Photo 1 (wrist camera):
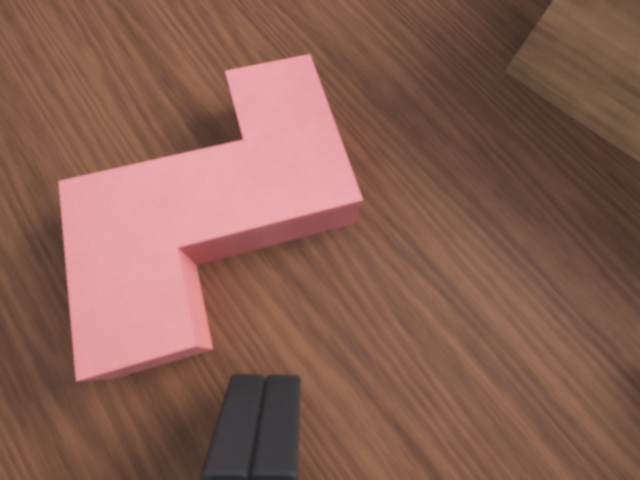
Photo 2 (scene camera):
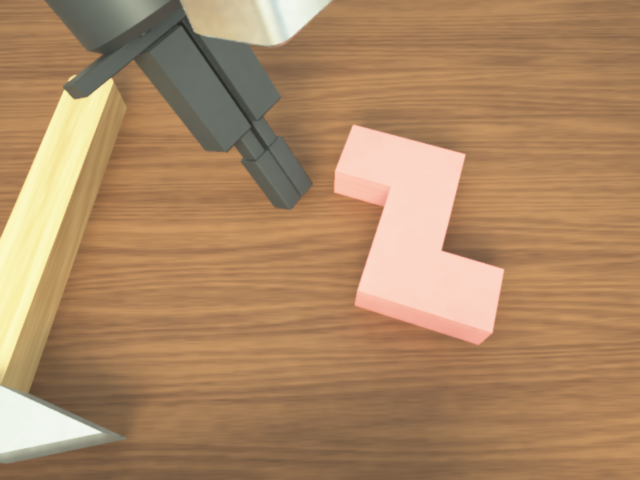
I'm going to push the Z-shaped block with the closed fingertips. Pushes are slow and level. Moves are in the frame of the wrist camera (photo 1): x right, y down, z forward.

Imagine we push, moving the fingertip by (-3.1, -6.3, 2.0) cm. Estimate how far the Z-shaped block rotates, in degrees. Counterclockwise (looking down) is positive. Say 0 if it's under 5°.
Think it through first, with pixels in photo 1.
The push goes from (266, 394) to (181, 182).
In photo 1, it goes mostly up.
The center of mass is at (219, 204).
The push's line passes left of the center of mass.
Pushing up, left of the center of mass, turns it clockwise.
Answer: -17
